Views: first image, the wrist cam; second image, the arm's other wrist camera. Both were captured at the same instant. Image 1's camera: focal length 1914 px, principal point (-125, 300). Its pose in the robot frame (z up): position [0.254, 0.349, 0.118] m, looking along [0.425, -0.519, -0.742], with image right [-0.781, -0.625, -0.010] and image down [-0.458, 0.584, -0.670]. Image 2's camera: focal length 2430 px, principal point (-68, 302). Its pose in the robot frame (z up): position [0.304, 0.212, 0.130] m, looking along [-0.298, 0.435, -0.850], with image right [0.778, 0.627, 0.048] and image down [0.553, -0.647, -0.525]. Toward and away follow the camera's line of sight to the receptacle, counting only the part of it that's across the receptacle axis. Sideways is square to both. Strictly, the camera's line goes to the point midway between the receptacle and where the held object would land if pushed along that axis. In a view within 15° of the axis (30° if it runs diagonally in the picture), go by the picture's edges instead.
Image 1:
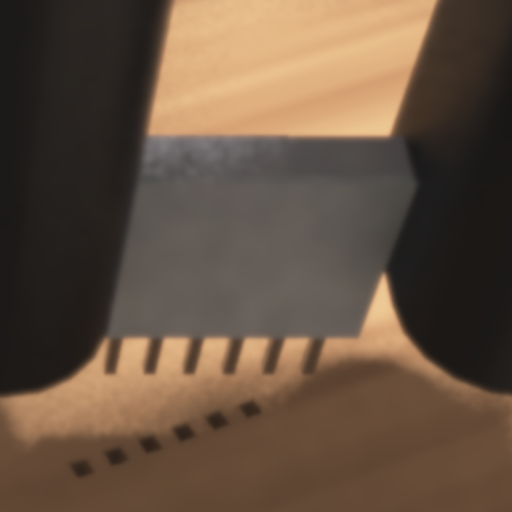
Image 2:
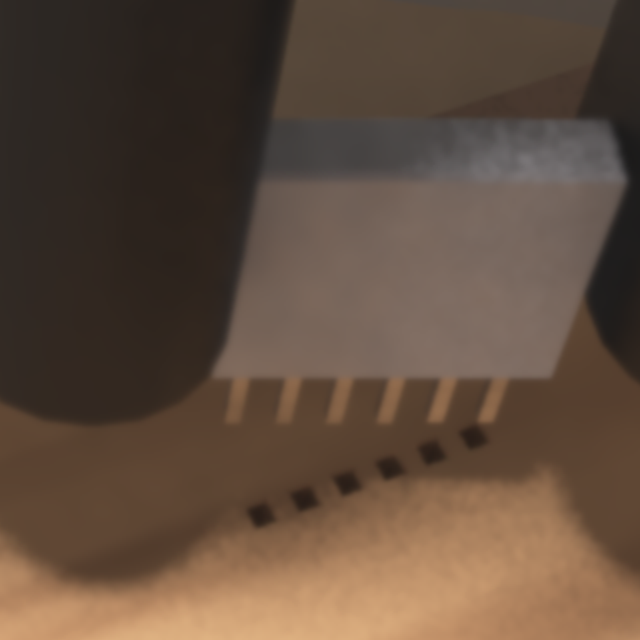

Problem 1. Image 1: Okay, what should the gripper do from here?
Tilt the held plug's rear end 3 degrees left and 5 degrees away from the camera, pivoting on its tip. Twist it 22 degrees counterclockwise, as seen from its rear end. Shift the held plug 1.8 mm left and 0.7 mm toward the camera. Then guide it straight in.
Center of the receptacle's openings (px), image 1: (167, 437)
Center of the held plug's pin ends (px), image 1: (208, 369)
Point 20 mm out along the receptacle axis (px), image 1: (202, 227)
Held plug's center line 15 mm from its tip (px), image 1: (249, 221)
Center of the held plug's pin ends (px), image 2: (357, 416)
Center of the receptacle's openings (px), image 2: (369, 474)
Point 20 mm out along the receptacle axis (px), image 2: (457, 270)
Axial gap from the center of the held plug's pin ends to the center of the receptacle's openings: 6.7 mm
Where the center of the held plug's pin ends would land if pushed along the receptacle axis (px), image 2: (332, 478)
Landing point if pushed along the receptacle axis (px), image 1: (196, 433)
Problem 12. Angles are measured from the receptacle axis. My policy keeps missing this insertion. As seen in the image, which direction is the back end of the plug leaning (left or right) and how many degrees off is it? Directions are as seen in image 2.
Left, 4 degrees
